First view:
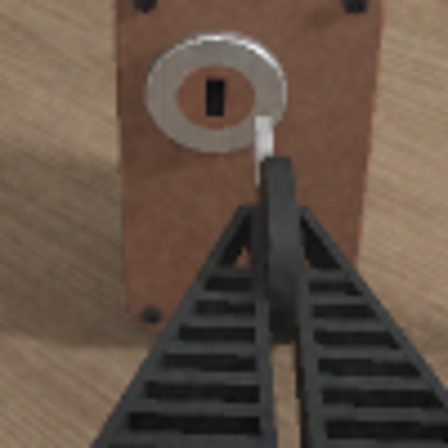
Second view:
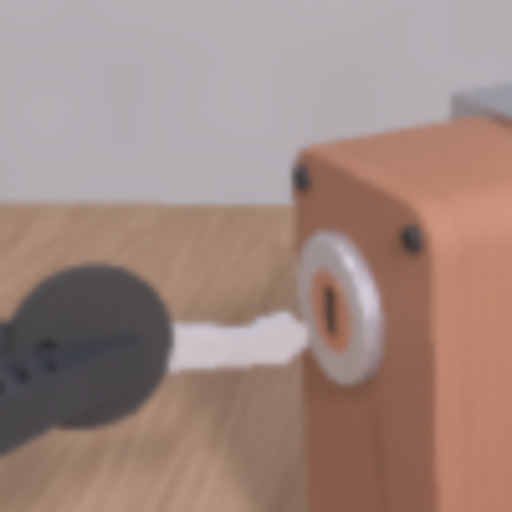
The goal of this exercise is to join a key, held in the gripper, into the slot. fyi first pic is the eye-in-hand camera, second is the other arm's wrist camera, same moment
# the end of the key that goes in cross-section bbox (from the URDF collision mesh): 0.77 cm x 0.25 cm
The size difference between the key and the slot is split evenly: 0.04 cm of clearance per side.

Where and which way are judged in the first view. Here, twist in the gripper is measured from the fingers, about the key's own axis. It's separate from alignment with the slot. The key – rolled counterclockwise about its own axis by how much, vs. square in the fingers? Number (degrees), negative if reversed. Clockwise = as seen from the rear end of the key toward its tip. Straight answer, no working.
0
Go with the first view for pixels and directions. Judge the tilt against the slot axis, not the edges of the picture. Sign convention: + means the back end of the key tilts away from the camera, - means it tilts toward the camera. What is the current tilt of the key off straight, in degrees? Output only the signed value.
-10
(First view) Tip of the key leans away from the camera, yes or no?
Yes
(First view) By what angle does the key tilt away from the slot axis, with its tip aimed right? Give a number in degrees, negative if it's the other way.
-1
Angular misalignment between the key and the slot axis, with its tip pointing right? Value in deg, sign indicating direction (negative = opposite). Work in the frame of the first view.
-1
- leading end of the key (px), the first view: [261, 126]
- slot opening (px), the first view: [215, 97]
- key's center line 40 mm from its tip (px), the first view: [279, 275]
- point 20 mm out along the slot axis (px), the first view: [216, 174]
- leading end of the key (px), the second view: [303, 334]
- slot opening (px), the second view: [330, 311]
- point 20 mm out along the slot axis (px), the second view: [214, 338]
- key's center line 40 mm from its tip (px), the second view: [49, 350]
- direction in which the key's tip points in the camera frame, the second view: [0.85, -0.03, 0.52]
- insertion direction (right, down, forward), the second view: [0.87, -0.19, 0.46]
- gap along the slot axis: 8 mm
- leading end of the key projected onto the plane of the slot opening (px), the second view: [352, 322]
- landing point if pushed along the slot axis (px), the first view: [259, 95]
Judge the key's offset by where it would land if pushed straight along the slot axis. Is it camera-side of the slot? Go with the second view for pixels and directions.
Yes.
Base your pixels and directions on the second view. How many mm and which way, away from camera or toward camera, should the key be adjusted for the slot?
7 mm away from the camera.
